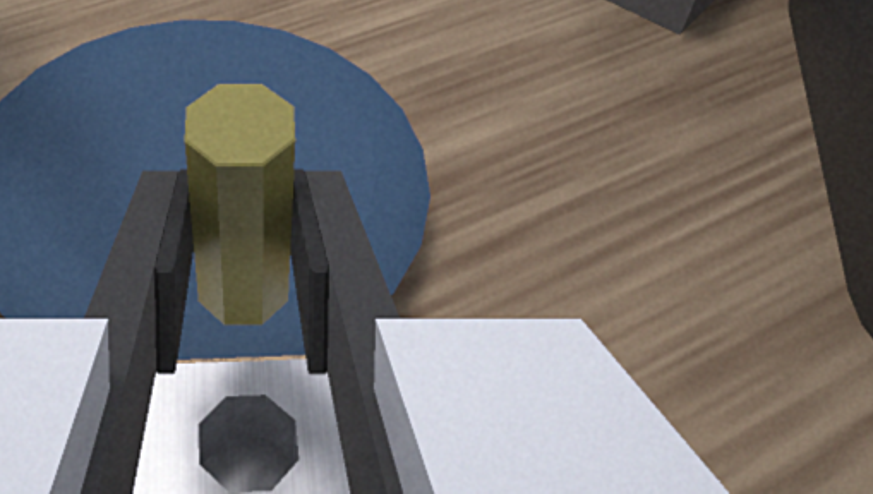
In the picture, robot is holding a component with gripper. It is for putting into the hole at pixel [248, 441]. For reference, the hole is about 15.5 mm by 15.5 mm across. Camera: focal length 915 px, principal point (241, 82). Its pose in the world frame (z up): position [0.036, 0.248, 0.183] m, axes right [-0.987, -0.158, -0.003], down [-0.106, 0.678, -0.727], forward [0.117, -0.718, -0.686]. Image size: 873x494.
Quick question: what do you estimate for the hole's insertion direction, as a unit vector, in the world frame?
[0.00, 0.00, -1.00]

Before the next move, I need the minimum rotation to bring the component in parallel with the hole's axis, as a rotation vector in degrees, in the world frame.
[3, 0, 0]

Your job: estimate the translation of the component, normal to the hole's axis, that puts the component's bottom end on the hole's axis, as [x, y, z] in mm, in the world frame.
[-3.0, 14.3, 0.0]

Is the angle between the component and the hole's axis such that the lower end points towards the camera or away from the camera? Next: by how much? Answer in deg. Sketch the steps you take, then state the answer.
Lower end at (243, 285)
30 mm back along its center line: (240, 160)
If it were straight, that would be at (242, 152)
The difference has a component of 7.4 px towards the camera
At about 5.78 px/mm, that's 7.4 / 5.78 = 1.3 mm
Its upper end leans asin(1.3 / 30) = 2° that way, so its lower end points away from the camera
So: away, 2°

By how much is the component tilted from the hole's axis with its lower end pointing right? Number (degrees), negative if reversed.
0

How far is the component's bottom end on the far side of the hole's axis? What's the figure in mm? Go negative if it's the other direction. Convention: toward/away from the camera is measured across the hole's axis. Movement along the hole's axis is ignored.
14.6

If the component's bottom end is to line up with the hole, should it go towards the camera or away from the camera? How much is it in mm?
towards, 14.6 mm

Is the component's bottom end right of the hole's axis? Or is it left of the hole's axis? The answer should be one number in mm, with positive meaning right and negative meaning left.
-0.7

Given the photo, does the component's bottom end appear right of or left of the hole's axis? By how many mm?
left, 0.7 mm

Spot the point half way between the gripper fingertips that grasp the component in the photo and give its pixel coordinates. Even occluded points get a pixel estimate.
(241, 208)

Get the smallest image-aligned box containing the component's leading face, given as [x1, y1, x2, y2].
[198, 248, 287, 325]

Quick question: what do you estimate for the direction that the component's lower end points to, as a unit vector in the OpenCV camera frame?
[0.01, 0.70, 0.72]

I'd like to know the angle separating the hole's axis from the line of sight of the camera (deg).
25°

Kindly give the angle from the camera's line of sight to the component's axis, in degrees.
32°

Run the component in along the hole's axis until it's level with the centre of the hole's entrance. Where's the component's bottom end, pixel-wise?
(243, 357)

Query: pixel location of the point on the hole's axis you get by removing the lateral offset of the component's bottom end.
(248, 373)
